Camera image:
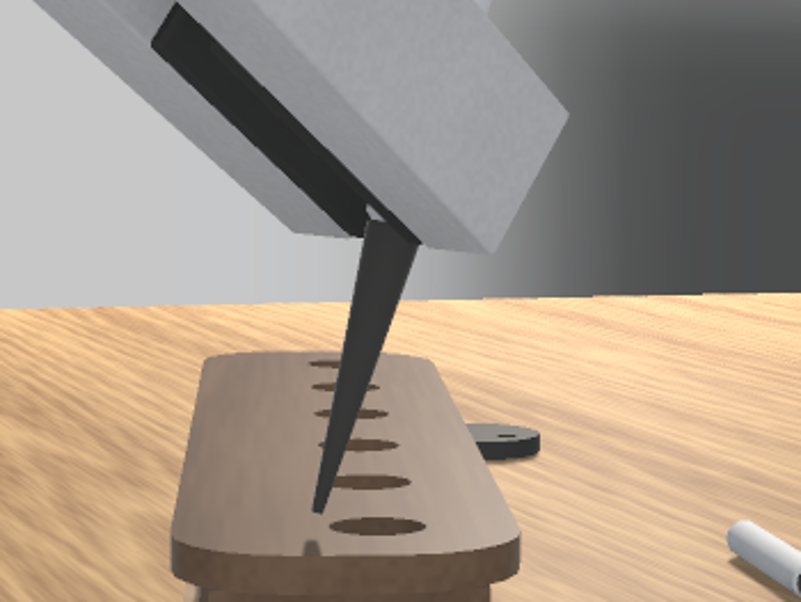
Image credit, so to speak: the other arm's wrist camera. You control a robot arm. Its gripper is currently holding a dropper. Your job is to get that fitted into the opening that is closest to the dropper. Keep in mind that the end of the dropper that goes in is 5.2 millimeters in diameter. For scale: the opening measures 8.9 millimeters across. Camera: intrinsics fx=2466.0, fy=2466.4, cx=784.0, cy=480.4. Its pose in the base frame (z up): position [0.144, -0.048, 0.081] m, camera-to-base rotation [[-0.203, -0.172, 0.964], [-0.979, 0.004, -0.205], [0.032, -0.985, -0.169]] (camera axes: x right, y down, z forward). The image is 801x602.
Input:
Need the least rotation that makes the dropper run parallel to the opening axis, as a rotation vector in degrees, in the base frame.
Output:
[-15, -12, 0]
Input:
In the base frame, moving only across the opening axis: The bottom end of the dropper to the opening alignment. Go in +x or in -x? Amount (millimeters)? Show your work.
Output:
Move right ≈ 5.4 mm, along [-0.03, -1.00, 0.00]
Move away from the camera ≈ 3.4 mm, along [1.00, -0.03, 0.00]
x: 5.4 × -0.03 + 3.4 × 1.0 = 3.2 mm
So: 3.2 mm +x
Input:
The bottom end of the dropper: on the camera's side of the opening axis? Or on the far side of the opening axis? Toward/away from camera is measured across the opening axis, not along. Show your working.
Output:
Leading end at (316, 513), opening at (377, 526)
Gap along the axis ≈ 1.9 mm
Pushed straight in, it lands at (316, 533)
Its miss has a component of 7.1 px towards the camera
Scale that way ≈ 2.11 px/mm
Offset = 7.1 / 2.11 = 3.4 mm
So: Camera's side
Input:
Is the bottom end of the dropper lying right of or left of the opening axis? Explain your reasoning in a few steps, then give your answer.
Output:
Leading end at (316, 513), opening at (377, 526)
Gap along the axis ≈ 1.9 mm
Pushed straight in, it lands at (316, 533)
Its miss has a component of 60.6 px left
Scale that way ≈ 11.19 px/mm
Offset = 60.6 / 11.19 = 5.4 mm
So: Left
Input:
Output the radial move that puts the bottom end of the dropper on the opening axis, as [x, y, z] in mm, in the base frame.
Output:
[3.2, -5.5, 0.0]
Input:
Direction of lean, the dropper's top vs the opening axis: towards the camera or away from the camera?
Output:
Away
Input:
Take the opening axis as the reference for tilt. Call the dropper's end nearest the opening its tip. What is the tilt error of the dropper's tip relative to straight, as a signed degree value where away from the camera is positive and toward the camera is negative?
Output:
-13°
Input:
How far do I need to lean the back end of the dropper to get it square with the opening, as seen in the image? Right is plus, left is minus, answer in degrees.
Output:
-15°
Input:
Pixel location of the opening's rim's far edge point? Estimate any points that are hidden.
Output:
(377, 517)
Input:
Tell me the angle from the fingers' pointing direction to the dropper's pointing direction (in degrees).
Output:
73
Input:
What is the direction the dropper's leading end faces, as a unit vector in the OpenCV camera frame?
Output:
[-0.25, 0.96, -0.10]
